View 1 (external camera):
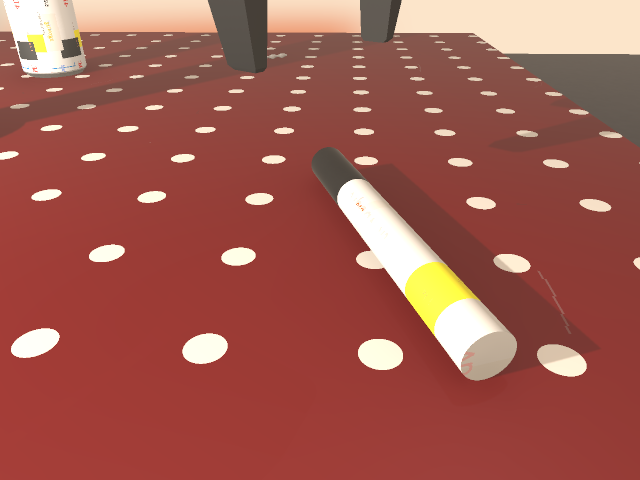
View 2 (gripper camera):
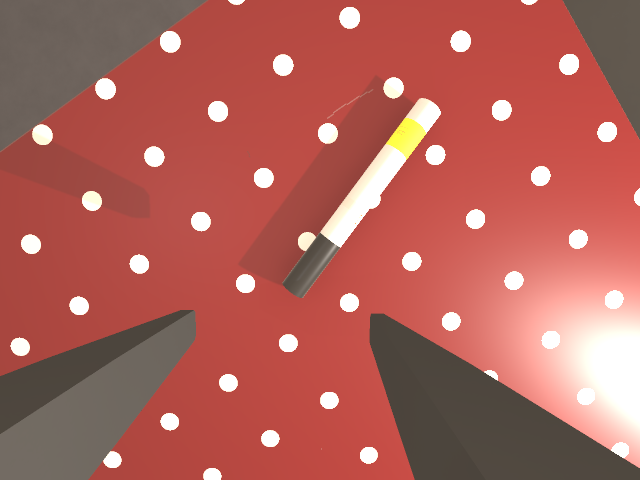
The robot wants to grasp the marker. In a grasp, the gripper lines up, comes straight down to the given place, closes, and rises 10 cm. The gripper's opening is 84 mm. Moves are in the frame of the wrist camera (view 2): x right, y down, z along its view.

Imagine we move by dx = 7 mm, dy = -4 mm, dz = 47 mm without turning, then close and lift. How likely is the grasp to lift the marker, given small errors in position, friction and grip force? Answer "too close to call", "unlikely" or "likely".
unlikely

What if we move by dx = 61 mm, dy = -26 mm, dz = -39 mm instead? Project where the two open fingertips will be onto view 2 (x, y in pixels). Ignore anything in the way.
(323, 281) and (554, 286)

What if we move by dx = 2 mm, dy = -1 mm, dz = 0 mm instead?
(199, 321) and (373, 324)
